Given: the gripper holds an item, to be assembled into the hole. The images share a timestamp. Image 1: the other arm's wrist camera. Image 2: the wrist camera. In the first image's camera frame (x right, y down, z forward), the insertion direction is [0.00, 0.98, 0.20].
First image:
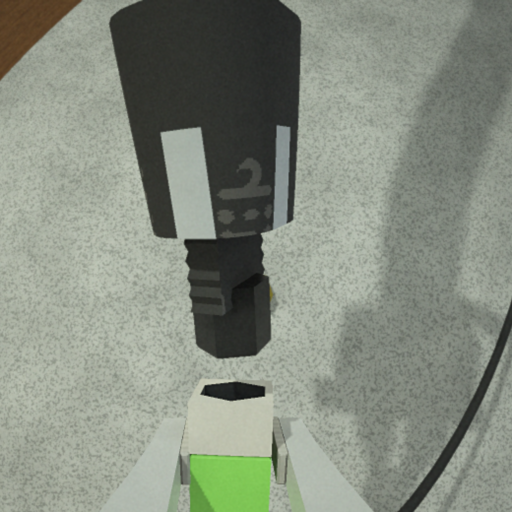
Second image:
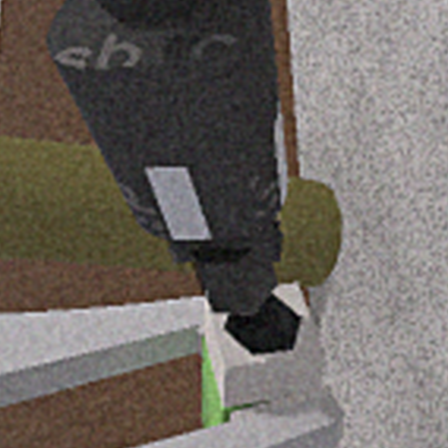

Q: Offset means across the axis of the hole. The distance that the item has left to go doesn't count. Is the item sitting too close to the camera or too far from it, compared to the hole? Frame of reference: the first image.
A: Too close
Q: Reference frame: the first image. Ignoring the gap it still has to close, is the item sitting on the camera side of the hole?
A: Yes
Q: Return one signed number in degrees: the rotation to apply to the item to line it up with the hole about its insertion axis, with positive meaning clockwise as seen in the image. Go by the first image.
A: -22
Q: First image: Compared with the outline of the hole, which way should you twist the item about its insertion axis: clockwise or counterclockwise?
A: Twist it counterclockwise.
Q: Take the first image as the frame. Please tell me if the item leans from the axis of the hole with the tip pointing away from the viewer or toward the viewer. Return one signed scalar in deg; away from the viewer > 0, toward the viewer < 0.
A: 14
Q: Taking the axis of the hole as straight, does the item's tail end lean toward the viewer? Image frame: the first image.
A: Yes
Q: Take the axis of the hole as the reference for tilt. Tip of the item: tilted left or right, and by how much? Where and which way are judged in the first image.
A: Right by 4°
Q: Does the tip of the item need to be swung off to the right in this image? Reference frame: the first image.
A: No.
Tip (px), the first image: (234, 344)
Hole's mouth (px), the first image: (233, 390)
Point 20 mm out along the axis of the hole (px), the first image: (234, 284)
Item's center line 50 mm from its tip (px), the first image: (211, 46)
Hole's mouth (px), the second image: (262, 323)
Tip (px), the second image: (238, 287)
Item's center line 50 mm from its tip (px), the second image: (164, 35)
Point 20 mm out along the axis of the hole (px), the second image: (269, 235)
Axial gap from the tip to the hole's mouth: 10 mm
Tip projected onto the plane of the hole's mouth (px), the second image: (236, 328)
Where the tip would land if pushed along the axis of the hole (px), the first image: (233, 397)
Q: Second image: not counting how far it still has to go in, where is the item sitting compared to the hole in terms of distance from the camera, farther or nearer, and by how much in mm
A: nearer, 2 mm
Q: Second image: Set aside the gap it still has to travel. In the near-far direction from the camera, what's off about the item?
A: It's too near the camera.
